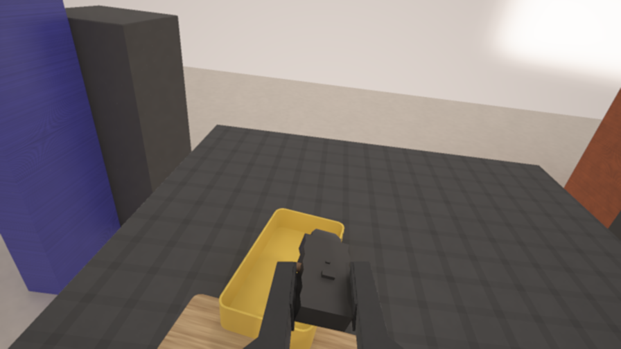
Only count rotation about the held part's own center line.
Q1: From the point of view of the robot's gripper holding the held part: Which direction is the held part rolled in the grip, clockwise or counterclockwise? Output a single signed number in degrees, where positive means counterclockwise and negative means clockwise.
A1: -19.2

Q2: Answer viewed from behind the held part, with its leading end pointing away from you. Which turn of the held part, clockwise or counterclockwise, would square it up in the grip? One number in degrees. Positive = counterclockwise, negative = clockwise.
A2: 19.2

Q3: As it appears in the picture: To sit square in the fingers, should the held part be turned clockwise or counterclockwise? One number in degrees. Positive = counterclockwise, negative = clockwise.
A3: 19.2

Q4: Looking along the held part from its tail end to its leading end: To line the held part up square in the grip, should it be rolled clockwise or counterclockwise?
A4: counterclockwise
